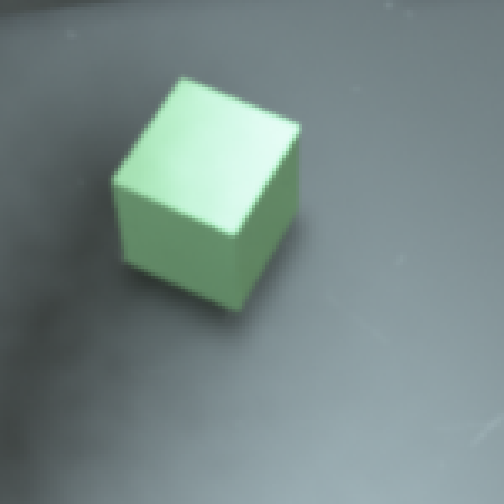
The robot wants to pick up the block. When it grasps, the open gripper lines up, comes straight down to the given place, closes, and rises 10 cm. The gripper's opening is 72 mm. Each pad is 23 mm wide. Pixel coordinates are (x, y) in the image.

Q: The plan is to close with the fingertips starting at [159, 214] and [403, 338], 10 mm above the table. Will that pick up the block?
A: No
